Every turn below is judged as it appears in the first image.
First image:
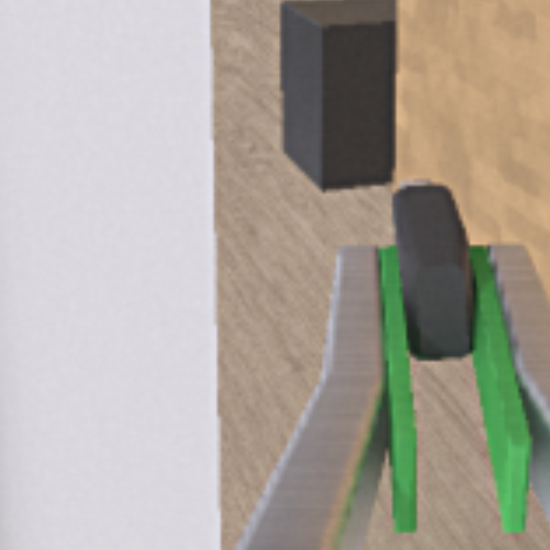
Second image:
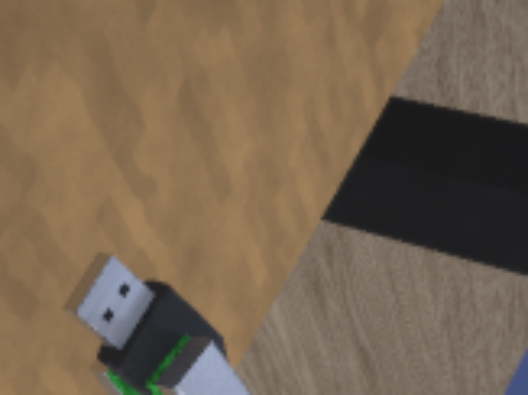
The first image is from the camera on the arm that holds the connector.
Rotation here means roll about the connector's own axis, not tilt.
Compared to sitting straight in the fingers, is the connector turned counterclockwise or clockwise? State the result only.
counterclockwise
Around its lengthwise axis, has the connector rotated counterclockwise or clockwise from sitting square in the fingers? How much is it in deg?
4° counterclockwise
